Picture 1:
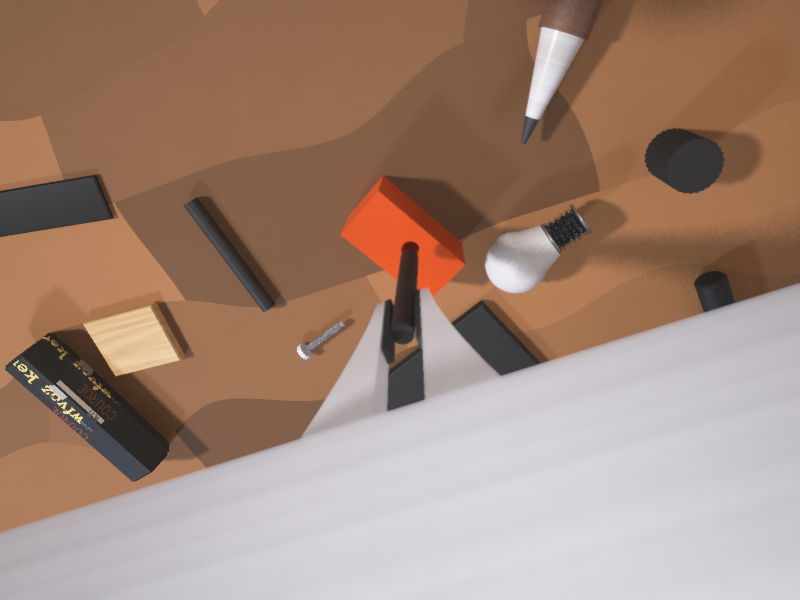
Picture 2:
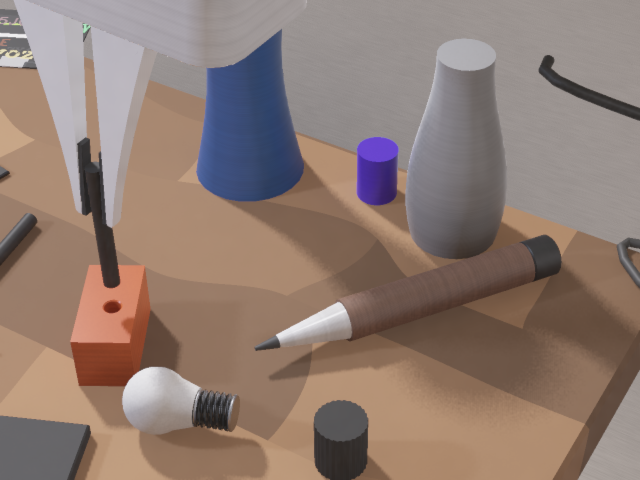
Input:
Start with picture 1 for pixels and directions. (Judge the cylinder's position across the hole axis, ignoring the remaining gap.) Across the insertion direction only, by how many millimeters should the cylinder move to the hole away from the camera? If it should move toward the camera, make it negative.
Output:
+1 mm
